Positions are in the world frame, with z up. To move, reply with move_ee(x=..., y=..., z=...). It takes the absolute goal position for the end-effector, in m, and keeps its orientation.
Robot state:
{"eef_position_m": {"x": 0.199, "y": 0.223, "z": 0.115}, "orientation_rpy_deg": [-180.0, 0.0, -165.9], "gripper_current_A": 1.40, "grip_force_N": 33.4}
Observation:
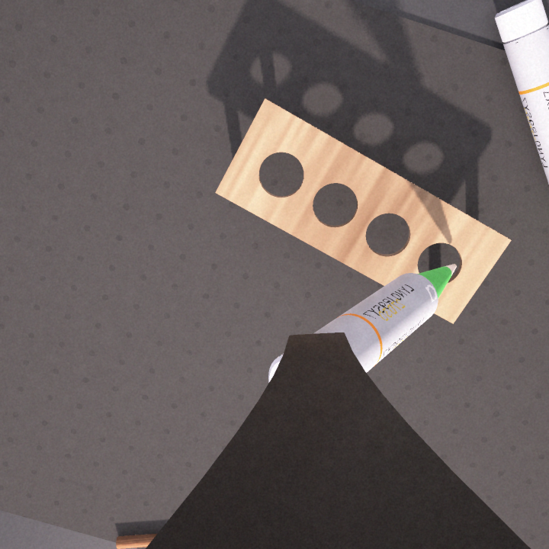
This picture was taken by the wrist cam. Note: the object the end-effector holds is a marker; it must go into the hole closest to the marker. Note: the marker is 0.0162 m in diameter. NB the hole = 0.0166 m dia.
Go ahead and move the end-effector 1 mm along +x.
move_ee(x=0.200, y=0.223, z=0.115)
